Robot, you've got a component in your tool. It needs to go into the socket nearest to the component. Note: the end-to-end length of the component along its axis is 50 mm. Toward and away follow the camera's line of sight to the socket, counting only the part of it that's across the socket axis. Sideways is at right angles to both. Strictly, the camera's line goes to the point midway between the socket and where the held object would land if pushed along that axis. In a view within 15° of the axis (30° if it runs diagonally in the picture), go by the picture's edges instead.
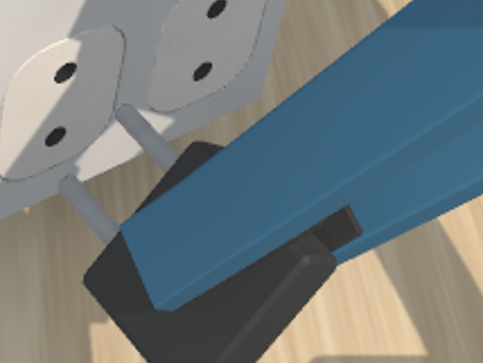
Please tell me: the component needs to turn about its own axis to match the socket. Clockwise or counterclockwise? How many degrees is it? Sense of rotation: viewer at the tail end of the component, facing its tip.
counterclockwise, 38°
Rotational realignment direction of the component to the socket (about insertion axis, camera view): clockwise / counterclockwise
counterclockwise
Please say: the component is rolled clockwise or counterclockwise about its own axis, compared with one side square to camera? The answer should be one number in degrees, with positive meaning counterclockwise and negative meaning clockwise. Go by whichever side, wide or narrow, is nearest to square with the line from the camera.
19
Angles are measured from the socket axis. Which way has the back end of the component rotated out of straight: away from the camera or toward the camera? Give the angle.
Away from the camera, 2°
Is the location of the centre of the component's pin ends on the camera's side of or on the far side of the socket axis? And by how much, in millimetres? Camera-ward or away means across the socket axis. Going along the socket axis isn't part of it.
camera's side, 0.3 mm
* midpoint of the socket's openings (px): [60, 105]
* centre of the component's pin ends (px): [93, 145]
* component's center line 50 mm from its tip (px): [262, 334]
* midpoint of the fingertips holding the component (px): [181, 272]
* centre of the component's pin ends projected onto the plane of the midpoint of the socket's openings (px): [58, 106]
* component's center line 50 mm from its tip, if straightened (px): [260, 331]
